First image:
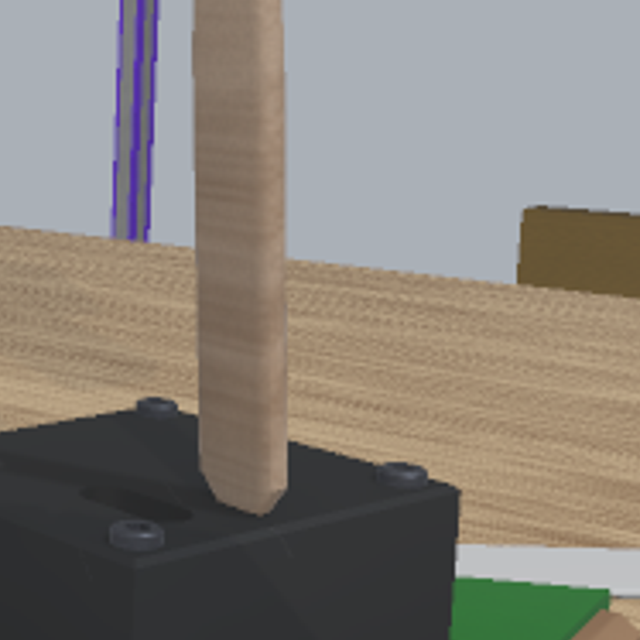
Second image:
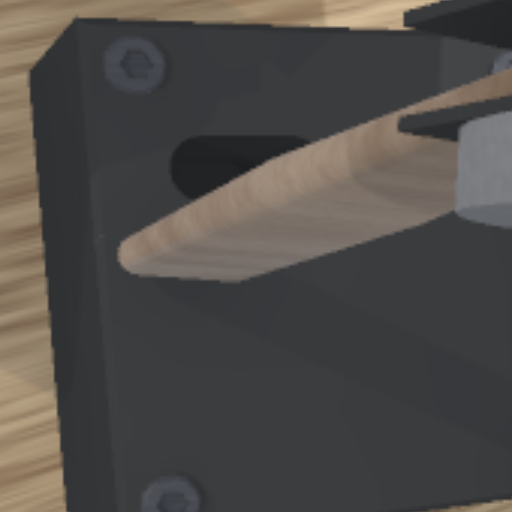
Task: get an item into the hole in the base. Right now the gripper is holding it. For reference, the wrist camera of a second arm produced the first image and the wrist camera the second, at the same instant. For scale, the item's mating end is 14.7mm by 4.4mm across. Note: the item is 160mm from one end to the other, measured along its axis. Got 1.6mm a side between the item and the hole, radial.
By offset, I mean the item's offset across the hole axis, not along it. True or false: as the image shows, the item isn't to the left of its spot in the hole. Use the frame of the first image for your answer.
True
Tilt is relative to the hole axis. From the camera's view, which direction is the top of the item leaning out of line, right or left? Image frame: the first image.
Left
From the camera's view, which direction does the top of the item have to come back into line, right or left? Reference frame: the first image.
Right
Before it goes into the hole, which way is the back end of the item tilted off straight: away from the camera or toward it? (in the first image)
The back end is tilted 2° toward the camera.
